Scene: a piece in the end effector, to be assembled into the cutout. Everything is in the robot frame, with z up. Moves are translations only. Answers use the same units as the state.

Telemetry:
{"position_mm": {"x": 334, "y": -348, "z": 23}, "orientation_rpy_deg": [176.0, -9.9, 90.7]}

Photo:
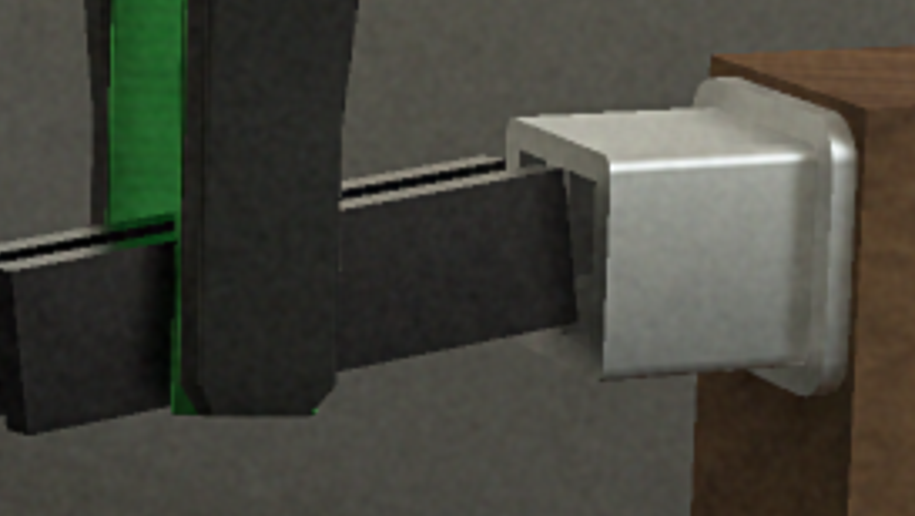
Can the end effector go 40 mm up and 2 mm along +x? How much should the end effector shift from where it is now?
{"x": 2, "y": 0, "z": 40}
